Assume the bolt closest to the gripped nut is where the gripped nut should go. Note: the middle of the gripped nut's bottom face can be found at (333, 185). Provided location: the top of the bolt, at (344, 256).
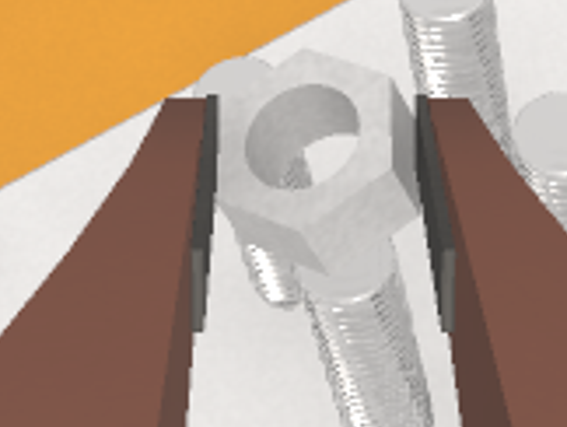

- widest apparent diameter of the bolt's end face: 101 px
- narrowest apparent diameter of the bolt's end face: 89 px
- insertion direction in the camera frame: [0.15, 0.65, 0.75]
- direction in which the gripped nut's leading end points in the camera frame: [0.34, 0.62, 0.71]
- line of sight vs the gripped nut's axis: 36 deg
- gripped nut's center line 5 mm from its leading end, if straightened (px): (323, 148)
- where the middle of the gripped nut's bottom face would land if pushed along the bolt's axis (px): (355, 268)

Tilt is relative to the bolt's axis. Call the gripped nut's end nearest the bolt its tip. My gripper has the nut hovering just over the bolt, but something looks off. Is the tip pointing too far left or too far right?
Too far right.

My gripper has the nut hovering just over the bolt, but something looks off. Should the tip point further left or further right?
Further left.

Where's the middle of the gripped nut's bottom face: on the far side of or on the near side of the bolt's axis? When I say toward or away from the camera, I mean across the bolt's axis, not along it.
near side

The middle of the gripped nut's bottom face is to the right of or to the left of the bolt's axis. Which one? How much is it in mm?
right, 1 mm
